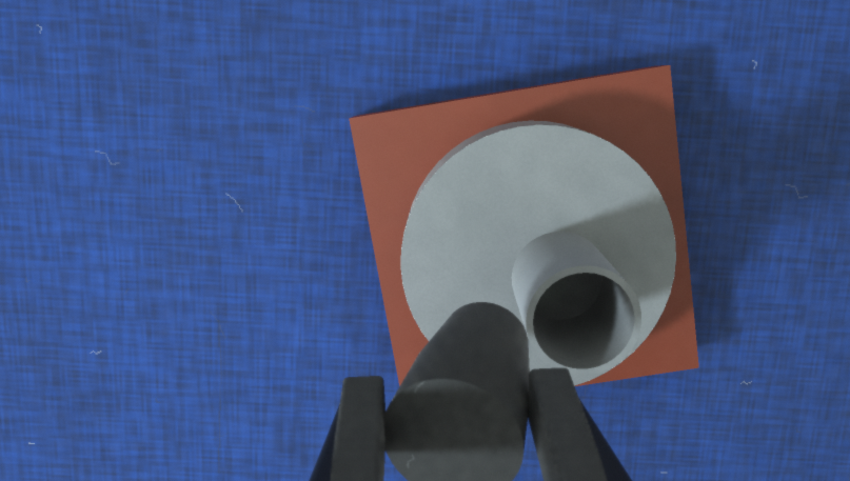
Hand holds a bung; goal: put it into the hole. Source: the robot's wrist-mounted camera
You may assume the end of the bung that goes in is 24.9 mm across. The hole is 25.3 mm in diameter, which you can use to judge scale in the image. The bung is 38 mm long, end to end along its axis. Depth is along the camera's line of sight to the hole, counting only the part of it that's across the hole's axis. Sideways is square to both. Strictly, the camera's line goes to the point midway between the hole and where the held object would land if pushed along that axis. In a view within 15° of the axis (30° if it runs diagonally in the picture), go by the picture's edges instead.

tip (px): (485, 340)
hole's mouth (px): (583, 321)
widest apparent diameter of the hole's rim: 102 px
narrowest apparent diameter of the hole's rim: 95 px
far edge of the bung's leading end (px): (499, 377)
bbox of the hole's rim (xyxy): [533, 272, 634, 368]
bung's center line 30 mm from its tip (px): (459, 416)
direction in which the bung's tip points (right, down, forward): [0.21, -0.35, 0.91]
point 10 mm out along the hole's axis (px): (591, 335)
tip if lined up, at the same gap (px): (595, 342)
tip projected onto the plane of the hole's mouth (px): (482, 319)
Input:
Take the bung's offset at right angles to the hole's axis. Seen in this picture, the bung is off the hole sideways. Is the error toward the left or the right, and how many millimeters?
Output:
Toward the left, 23.7 mm
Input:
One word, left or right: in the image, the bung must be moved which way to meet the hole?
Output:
right
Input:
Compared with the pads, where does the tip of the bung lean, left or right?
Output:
right
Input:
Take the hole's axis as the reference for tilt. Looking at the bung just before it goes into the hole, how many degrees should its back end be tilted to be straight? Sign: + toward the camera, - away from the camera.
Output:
+4°
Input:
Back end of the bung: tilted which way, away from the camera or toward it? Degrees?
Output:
Away from the camera, 4°
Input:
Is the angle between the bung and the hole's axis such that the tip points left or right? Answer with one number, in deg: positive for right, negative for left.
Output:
14
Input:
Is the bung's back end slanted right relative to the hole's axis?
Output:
no
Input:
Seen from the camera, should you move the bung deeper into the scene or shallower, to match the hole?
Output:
Deeper
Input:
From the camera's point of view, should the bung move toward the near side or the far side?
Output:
Toward the far side.
